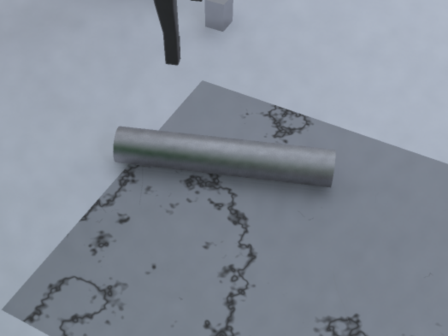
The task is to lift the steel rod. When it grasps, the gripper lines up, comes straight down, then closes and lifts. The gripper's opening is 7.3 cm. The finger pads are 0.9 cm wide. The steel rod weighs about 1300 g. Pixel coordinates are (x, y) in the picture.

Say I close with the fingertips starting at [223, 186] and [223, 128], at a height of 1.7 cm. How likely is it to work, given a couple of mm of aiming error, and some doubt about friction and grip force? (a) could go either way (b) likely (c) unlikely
a
